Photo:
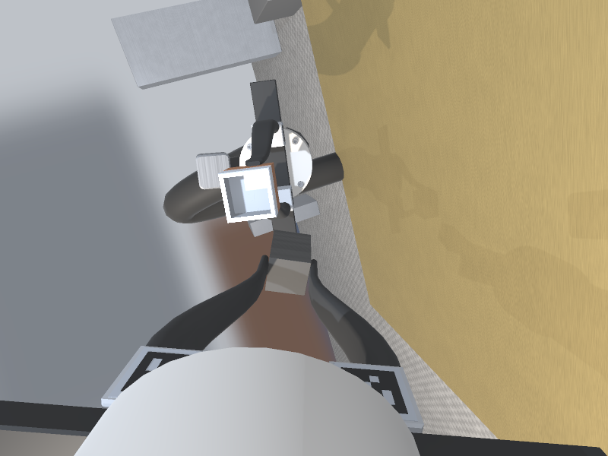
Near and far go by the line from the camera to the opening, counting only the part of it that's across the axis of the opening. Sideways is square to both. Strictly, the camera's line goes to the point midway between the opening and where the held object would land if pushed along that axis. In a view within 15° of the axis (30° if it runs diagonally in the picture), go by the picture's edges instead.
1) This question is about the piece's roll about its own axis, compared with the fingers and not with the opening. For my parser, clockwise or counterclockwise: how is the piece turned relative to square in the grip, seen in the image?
clockwise
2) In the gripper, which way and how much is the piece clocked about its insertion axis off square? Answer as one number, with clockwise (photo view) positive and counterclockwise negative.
4°
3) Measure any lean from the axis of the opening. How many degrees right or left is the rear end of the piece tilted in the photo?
5° right.
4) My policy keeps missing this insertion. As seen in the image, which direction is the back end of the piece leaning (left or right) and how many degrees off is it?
Right, 5 degrees
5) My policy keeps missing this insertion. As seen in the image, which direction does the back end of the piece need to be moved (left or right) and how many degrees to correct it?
Left, 5 degrees
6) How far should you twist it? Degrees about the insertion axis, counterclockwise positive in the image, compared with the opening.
+16
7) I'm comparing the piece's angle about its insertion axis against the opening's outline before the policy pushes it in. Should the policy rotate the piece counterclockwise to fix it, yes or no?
Yes.
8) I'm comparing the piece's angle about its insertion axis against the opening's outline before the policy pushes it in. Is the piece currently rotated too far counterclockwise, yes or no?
No.
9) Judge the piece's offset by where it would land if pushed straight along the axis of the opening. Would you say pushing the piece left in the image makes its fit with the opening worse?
No
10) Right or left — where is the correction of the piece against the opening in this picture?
Left
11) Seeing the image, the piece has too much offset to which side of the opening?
The right
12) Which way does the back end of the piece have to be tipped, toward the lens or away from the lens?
Toward the lens
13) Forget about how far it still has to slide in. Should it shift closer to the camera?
Yes
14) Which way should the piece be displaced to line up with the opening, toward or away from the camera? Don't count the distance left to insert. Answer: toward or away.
toward
